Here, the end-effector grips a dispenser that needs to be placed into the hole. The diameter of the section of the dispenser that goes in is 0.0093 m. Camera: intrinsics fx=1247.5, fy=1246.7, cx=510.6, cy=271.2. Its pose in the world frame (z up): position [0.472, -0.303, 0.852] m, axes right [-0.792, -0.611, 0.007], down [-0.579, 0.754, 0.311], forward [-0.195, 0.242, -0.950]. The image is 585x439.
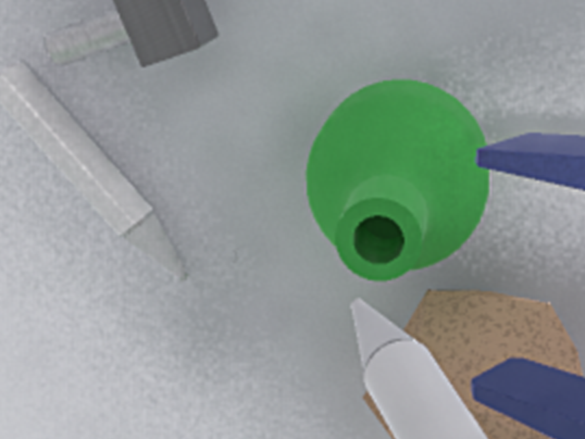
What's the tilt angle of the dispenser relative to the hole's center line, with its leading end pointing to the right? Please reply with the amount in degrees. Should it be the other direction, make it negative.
-27
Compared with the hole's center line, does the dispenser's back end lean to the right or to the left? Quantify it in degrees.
27° right
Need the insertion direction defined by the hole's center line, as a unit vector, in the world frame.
[0.00, 0.00, -1.00]
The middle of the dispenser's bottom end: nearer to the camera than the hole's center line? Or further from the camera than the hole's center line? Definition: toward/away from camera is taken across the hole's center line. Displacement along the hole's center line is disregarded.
nearer
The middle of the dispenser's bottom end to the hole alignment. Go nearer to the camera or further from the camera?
further
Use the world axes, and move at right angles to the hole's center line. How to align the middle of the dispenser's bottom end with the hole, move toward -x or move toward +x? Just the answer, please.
-x
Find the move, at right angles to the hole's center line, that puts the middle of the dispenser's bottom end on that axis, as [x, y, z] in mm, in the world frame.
[-1.9, 5.3, 0.0]
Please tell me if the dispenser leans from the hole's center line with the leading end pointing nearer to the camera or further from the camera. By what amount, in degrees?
5° nearer
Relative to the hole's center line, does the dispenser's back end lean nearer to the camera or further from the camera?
further
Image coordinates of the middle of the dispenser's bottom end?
[357, 304]
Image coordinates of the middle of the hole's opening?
[378, 240]
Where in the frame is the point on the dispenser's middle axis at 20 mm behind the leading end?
[403, 378]
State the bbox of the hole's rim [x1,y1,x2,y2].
[353, 215, 404, 264]
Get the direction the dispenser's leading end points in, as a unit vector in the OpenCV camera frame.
[-0.41, -0.49, 0.76]
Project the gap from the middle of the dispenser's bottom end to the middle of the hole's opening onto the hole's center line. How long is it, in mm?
51.5 mm
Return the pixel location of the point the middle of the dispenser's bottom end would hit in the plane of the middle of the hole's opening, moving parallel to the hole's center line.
[387, 212]
